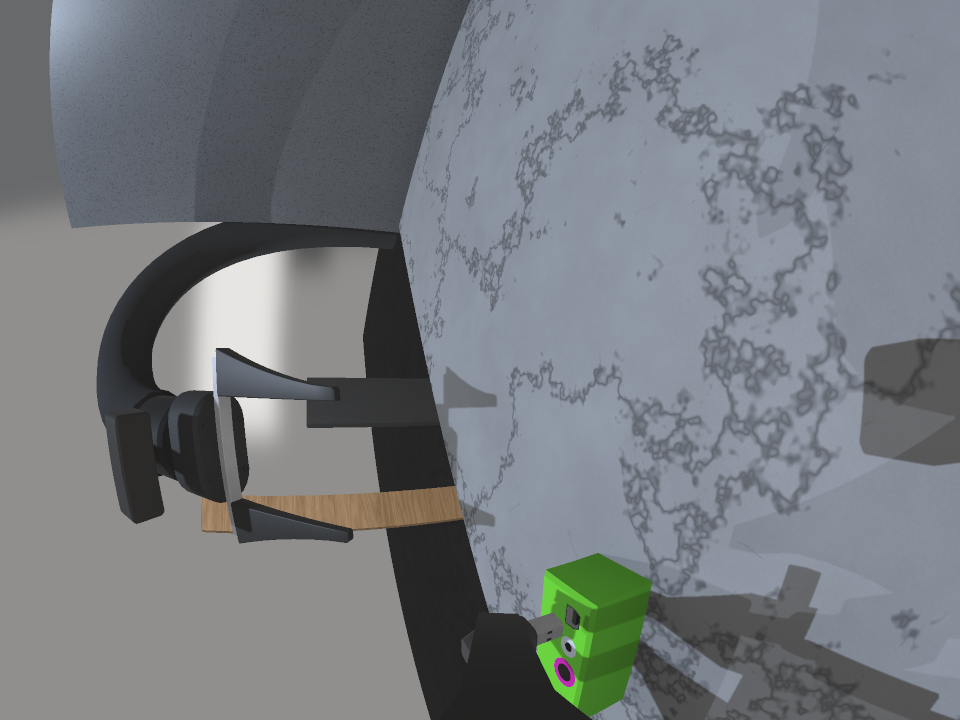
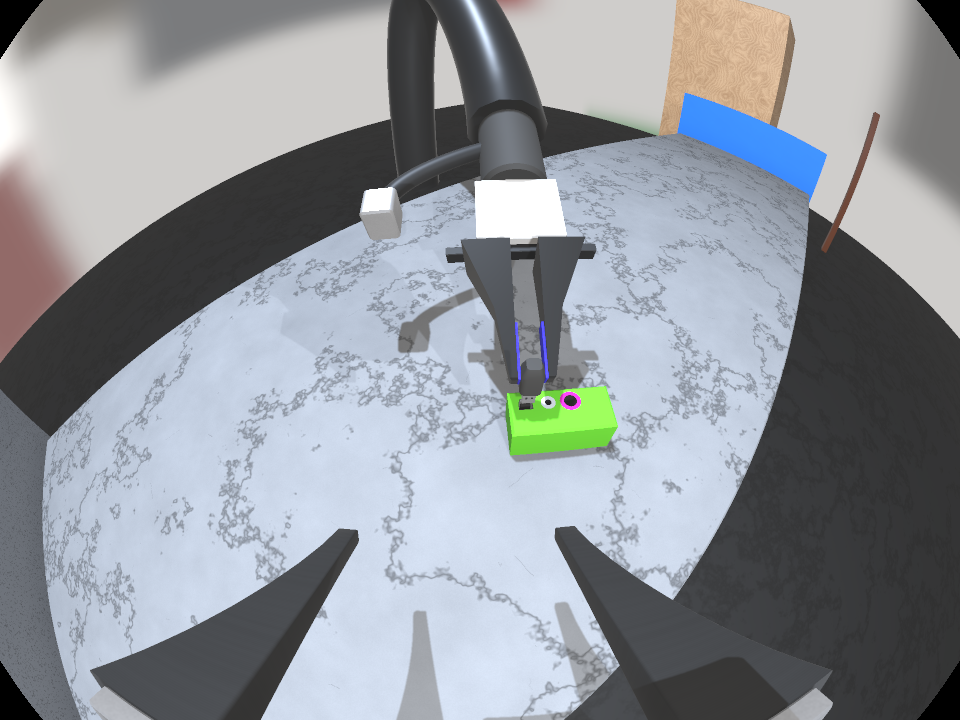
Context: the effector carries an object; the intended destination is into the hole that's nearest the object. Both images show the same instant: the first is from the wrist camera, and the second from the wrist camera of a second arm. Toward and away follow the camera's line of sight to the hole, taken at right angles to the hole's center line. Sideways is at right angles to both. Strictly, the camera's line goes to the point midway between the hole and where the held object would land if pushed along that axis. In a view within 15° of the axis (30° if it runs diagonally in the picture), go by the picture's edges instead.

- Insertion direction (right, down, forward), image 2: [0.02, 0.65, 0.76]
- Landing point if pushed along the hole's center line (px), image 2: [526, 404]
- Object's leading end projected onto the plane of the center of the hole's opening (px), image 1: [572, 619]
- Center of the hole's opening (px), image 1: [572, 618]
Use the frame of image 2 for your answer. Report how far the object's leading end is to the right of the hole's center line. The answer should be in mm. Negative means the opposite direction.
0.8
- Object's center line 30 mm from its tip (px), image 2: [533, 369]
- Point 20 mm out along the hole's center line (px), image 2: [528, 385]
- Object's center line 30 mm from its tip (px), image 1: [479, 649]
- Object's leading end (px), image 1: [557, 625]
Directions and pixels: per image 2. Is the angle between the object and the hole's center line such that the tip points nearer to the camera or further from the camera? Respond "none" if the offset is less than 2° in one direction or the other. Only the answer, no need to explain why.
none
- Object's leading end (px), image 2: [527, 398]
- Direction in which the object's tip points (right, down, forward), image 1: [0.92, 0.00, 0.39]
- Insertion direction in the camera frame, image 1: [0.91, 0.02, 0.41]
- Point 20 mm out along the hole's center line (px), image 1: [525, 635]
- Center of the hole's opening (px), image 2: [525, 404]
